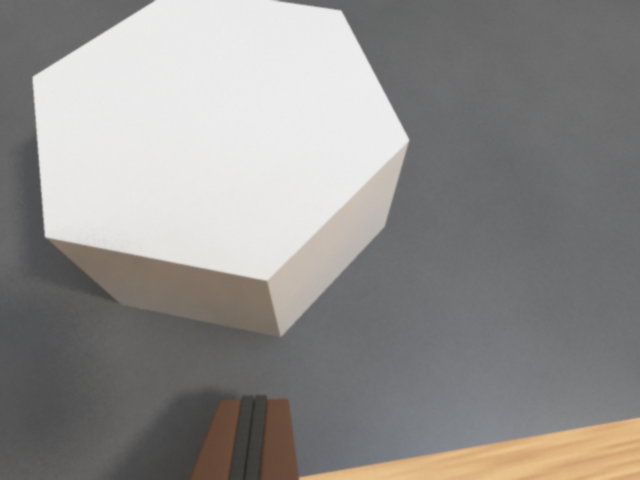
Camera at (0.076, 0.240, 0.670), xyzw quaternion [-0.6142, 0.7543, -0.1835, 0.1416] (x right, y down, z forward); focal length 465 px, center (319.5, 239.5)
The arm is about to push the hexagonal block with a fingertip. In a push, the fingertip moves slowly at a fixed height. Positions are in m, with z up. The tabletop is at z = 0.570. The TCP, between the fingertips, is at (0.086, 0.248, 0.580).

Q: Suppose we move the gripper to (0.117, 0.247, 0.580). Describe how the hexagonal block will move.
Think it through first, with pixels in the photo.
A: The push goes from (257, 423) to (241, 267).
In the photo, it goes mostly up.
The center of mass is at (228, 160). Projected to the push's height, it's at (233, 176).
The push's line passes through the center of mass.
Pushing up, through the center of mass, slides it with almost no turn.
Answer: It slides along with almost no turn.
